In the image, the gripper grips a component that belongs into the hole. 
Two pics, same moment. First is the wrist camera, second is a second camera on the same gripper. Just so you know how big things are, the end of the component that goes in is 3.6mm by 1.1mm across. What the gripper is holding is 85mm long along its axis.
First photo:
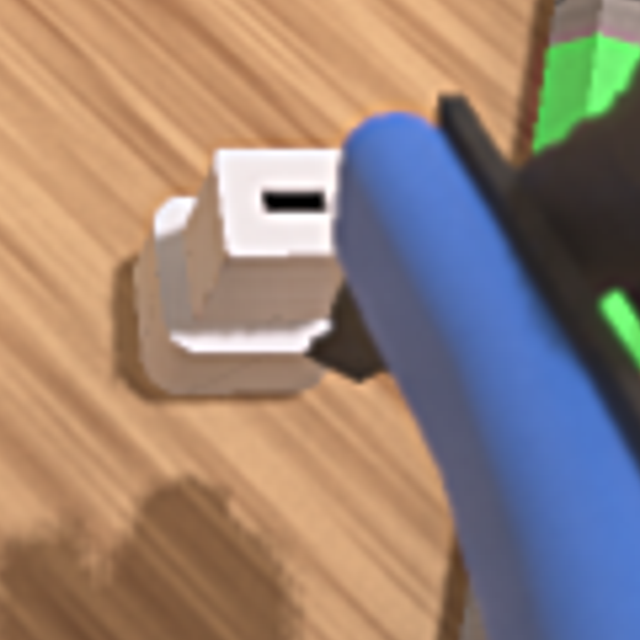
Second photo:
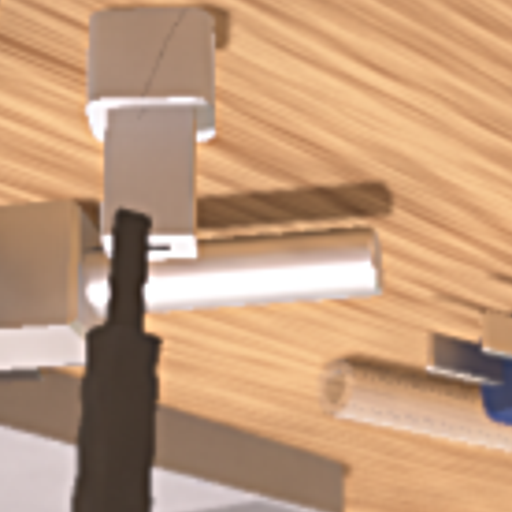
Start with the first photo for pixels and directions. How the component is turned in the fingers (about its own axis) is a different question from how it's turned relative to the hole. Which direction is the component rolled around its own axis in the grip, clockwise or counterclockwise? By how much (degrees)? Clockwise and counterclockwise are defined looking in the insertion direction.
28° clockwise
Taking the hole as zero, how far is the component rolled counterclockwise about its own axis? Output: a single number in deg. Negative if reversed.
-28
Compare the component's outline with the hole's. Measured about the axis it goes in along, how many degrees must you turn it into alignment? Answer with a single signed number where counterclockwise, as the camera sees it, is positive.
+28 degrees
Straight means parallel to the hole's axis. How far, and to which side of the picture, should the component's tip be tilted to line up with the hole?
2° to the right
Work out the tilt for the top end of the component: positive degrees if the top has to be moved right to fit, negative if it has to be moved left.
-2°
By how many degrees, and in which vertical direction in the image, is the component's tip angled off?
7° up
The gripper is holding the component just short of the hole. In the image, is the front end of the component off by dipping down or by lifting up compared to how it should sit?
up
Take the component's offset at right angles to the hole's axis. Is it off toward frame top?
No
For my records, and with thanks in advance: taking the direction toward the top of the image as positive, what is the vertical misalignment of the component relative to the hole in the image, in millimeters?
-10 mm
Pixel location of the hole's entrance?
x=294, y=201
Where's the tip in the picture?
x=332, y=362
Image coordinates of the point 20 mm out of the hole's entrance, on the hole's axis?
x=361, y=81
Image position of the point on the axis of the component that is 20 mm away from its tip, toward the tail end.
x=427, y=309
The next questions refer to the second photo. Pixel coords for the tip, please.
x=132, y=213
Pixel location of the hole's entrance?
x=150, y=247
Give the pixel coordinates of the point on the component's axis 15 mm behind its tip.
x=122, y=353
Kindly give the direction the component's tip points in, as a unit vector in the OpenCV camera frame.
[0.00, -0.87, 0.48]
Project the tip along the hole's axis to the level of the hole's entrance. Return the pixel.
x=132, y=210
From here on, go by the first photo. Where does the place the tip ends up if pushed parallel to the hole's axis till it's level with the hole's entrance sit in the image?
x=331, y=364
